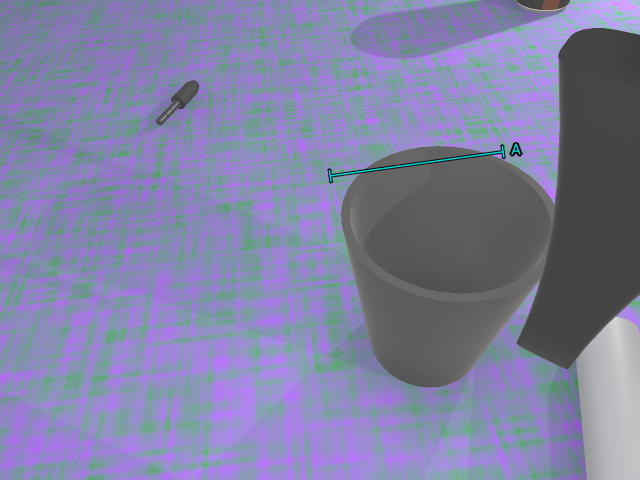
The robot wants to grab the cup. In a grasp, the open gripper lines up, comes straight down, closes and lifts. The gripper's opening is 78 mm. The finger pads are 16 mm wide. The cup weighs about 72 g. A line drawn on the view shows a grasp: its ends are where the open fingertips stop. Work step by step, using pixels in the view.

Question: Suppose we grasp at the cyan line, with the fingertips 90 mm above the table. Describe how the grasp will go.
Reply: Open fingertips: (330, 175) and (503, 151)
Way in: clear.
The fingers overlap it by 4 mm from their tips.
They meet a corner or a slope.
That's too steep for friction to hold.
Answer: It slips out as the fingers close.
